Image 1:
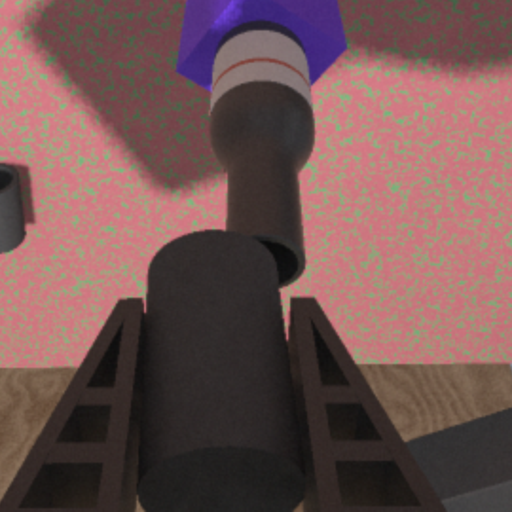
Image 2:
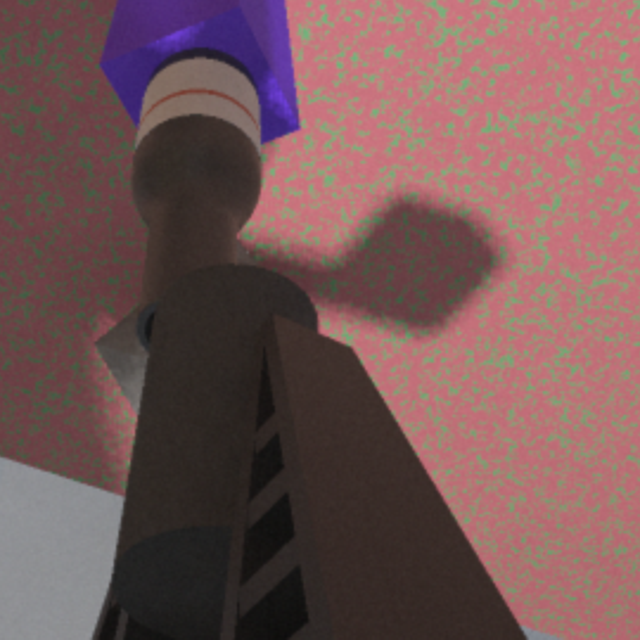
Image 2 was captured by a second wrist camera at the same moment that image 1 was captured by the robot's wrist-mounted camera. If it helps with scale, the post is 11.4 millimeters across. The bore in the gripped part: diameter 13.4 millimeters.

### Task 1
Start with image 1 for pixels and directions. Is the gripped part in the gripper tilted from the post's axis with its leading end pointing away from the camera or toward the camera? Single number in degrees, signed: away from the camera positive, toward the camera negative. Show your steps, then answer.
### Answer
If it were straight, the gripped part would be seen about 49° from end-on
It's seen about 50° from end-on
Its back end leans 50 - 49 = 1° away from the camera, so its leading end points toward the camera
So: -1
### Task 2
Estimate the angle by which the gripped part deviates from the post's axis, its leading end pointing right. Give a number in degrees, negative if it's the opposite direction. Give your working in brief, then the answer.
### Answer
Leading end at [212, 273]
20 mm back along its center line: [218, 416]
If it were straight, that would be at [204, 415]
The difference has a component of 13.9 px right
At about 8.98 px/mm, that's 13.9 / 8.98 = 1.5 mm
Its back end leans asin(1.5 / 20) = 4° that way, so its leading end points left
So: -4
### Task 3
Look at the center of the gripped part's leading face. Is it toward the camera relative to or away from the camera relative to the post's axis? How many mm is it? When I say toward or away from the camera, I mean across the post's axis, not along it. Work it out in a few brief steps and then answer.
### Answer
Image 1: leading end at [212, 273], post at [265, 264]
Image 2: leading end at [236, 322], post at [186, 331]
Let g be the gap along the axis, d the offset away from image 1's camera, and s the offset to the right in image 1
s ≈ -7.2 mm
In image 1 it looks 1.2 mm out along the axis: 0.75 g + 0.66 d + 0.03 s = 1.2
In image 2 it looks -1.2 mm out along the axis: 0.7 g - 0.32 d + 0.64 s = -1.2
Solving: g = 3.8 mm, d = -2.2 mm
So: 2.2 mm toward
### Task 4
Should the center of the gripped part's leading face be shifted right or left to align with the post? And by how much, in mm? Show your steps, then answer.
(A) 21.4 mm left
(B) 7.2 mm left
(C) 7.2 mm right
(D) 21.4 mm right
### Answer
Leading end at [212, 273], post at [265, 264]
Gap along the axis ≈ 3.9 mm
Pushed straight on, it lands at [213, 251]
Its miss has a component of 51.9 px left
Scale that way ≈ 7.17 px/mm
Offset = 51.9 / 7.17 = 7.2 mm
So: C
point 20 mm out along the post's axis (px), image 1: [268, 397]
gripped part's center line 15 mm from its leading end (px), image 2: [228, 446]
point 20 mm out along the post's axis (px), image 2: [175, 487]
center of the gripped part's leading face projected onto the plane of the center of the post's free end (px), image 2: [236, 297]
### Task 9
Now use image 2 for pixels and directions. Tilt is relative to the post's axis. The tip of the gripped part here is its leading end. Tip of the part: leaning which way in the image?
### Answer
Right
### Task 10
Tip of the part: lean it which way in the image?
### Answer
Left
